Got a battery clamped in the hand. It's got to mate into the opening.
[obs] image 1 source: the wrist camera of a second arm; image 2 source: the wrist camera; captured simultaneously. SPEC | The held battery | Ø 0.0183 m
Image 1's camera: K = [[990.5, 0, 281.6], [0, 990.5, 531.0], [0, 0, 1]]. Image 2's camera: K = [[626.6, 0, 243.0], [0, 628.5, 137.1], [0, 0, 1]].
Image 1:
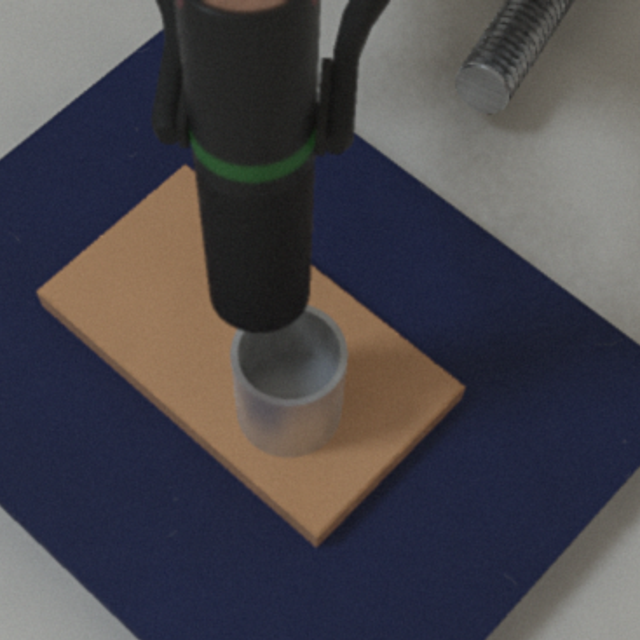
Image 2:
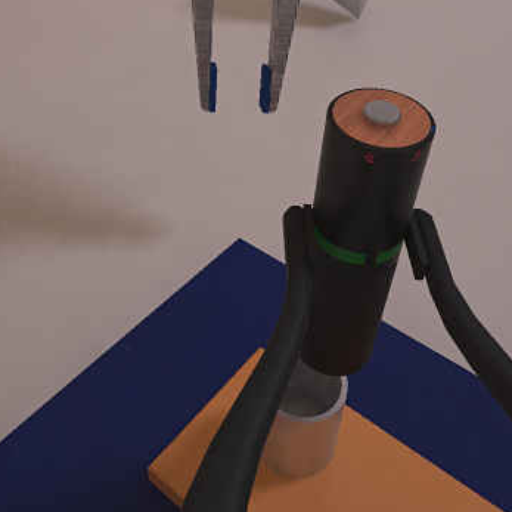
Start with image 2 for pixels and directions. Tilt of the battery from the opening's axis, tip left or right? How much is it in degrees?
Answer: Left, 1°
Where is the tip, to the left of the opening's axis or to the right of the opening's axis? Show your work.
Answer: Tip at (332, 341), opening at (301, 379)
Gap along the axis ≈ 17.8 mm
Pushed straight in, it lands at (324, 387)
Its miss has a component of 23.5 px right
Scale that way ≈ 4.06 px/mm
Offset = 23.5 / 4.06 = 5.8 mm
=> Right
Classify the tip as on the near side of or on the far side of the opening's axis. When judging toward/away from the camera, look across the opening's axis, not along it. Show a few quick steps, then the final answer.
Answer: Image 2: tip at (332, 341), opening at (301, 379)
Image 1: tip at (259, 292), opening at (289, 353)
Let g be the gap along the axis, d the offset away from image 2's camera, and s the offset to the right in image 2
s ≈ 5.8 mm
In image 2 it looks 9.5 mm out along the axis: 0.58 g + 0.82 d - 0.02 s = 9.5
In image 1 it looks 10.9 mm out along the axis: 0.49 g - 0.83 d + 0.27 s = 10.9
Solving: g = 17.7 mm, d = -0.8 mm
=> Near side
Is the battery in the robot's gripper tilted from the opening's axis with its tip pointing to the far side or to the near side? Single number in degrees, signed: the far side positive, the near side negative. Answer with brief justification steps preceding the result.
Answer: If it were straight, the battery would be seen about 39° from end-on
It's seen about 35° from end-on
Its back end leans 39 - 35 = 4° to the near side, so its tip points to the far side
=> 4
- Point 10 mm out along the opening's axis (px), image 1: (289, 326)
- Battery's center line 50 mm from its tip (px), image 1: (250, 64)
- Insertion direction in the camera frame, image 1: [0.01, 0.32, 0.95]
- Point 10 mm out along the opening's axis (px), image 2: (305, 354)
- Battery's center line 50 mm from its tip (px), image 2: (366, 182)
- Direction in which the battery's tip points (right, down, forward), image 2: [-0.04, 0.78, 0.62]
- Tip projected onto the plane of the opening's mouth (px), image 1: (262, 341)
